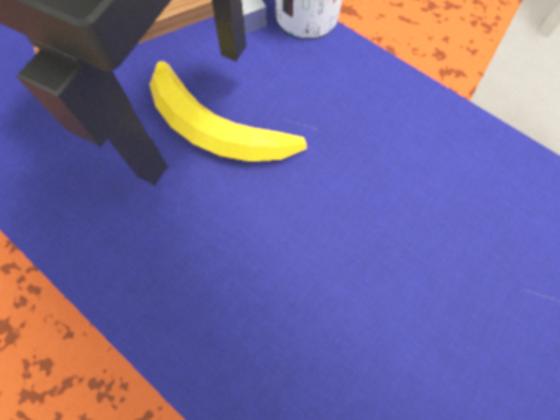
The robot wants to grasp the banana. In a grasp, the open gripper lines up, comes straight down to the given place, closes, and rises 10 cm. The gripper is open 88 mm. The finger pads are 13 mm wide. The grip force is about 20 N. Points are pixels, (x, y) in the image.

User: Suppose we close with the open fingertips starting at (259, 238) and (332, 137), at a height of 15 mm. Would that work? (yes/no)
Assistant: no
